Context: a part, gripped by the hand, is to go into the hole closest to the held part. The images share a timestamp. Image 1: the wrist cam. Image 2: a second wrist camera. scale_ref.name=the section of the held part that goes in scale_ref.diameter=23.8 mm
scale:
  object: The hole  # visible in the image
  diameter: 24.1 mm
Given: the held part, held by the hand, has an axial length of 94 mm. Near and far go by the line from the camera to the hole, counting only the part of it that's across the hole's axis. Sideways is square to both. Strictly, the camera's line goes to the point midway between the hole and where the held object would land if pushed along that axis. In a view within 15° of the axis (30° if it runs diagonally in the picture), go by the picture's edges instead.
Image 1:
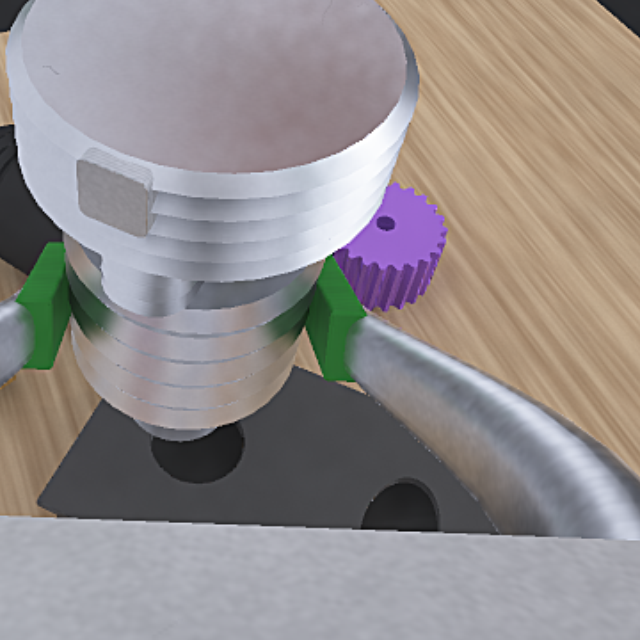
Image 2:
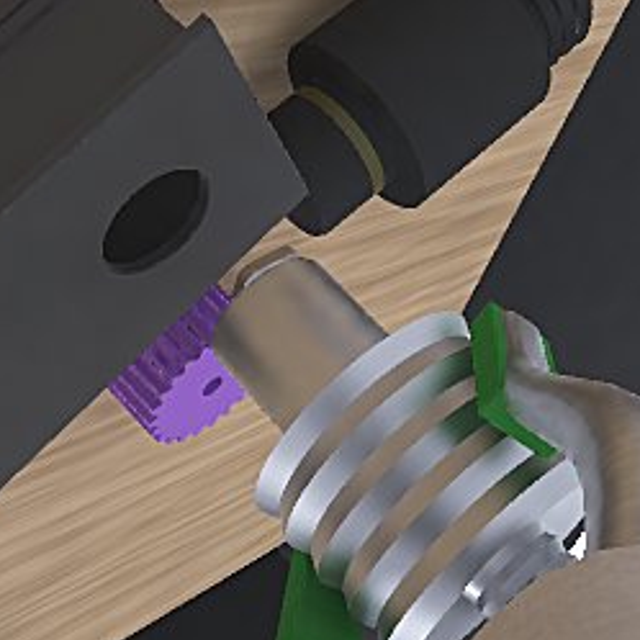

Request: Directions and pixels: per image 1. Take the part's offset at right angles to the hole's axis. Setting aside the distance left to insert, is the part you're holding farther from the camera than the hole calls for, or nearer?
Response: Nearer

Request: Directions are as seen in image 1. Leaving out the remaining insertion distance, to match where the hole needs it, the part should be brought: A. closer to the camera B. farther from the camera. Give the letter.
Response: B

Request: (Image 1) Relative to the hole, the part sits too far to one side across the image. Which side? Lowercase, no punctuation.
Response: left

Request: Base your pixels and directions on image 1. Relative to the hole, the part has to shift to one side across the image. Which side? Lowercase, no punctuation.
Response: right

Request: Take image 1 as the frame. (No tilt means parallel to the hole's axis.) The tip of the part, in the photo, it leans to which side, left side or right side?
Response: left
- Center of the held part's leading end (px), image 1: (177, 396)
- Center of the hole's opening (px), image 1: (197, 440)
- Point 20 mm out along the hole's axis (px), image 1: (199, 400)
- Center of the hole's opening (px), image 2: (158, 222)
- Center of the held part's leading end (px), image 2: (265, 307)
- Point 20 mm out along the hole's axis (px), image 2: (226, 289)
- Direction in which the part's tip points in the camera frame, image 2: [-0.67, -0.65, 0.36]
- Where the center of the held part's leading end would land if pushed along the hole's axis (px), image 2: (152, 197)
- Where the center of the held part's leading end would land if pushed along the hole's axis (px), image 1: (177, 459)
